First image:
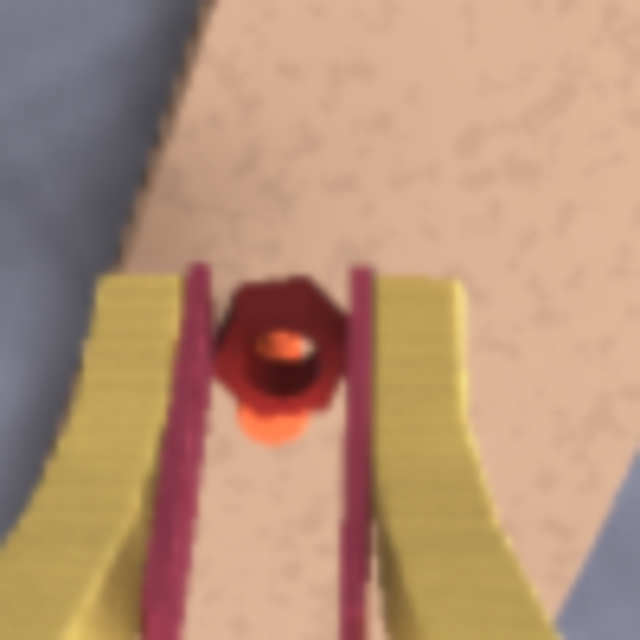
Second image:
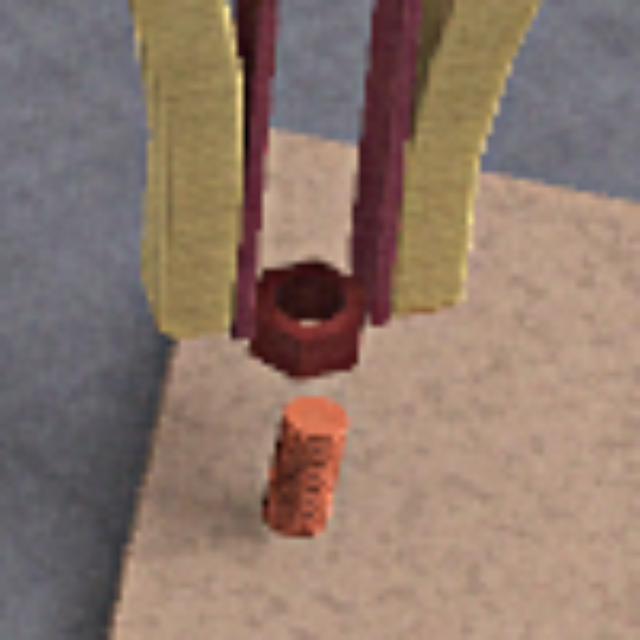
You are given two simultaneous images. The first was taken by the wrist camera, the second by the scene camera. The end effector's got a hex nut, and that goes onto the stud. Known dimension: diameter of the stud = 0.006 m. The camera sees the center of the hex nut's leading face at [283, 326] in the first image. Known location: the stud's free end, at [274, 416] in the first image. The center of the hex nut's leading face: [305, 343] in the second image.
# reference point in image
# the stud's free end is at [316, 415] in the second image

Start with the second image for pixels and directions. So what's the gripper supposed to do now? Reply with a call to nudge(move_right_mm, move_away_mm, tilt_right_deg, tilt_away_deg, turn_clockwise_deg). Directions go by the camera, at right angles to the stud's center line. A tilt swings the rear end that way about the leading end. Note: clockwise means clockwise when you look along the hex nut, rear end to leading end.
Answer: nudge(2.3, -8.9, 5, 5, 0)
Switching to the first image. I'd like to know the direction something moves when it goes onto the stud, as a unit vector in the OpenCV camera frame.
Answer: [-0.03, -0.47, 0.88]
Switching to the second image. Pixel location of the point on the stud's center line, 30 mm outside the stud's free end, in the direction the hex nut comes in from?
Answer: [379, 133]
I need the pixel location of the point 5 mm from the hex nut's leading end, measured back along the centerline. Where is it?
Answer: [309, 299]
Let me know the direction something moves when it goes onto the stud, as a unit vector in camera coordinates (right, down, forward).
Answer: [-0.12, 0.72, 0.68]
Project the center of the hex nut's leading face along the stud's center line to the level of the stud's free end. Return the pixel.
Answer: [303, 350]
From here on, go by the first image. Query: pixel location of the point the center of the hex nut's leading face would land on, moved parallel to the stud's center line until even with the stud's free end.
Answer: [283, 320]
